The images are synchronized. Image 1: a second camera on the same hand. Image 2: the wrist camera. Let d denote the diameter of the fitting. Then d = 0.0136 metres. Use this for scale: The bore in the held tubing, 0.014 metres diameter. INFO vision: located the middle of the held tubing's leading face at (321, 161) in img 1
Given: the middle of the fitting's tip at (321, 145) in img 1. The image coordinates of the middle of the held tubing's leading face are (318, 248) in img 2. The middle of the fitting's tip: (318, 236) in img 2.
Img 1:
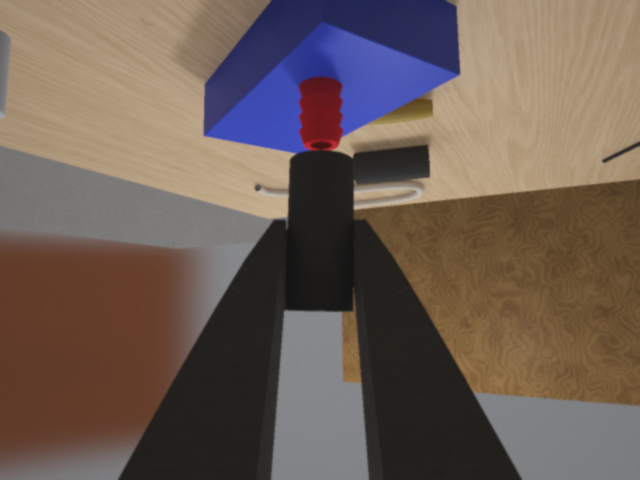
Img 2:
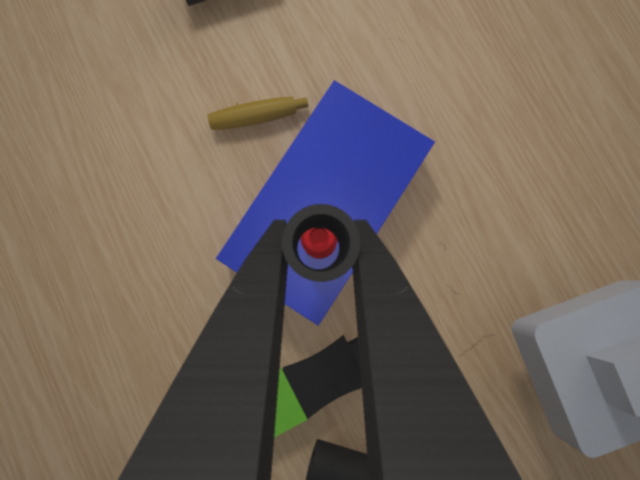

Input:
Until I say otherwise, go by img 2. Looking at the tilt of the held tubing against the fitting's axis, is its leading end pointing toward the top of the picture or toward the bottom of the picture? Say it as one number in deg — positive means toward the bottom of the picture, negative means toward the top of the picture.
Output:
-2.6
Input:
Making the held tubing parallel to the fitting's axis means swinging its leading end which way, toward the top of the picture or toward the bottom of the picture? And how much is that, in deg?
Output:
down, 2.6°
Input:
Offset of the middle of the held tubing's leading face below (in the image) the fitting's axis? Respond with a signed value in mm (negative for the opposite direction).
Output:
4.5
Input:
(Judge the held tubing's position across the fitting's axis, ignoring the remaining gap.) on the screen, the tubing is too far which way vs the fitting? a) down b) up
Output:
a
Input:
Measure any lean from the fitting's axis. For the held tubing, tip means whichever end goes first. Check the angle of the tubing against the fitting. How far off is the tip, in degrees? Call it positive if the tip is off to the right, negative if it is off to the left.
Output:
-1.8°
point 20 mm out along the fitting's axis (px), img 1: (322, 210)
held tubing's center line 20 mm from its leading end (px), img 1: (320, 228)
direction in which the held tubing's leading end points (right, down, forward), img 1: [0.02, -0.98, 0.17]
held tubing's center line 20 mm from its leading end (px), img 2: (319, 246)
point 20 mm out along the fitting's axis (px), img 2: (317, 230)
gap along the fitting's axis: 6.4 mm
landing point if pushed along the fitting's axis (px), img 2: (318, 249)
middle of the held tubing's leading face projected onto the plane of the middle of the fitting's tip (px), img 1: (321, 140)
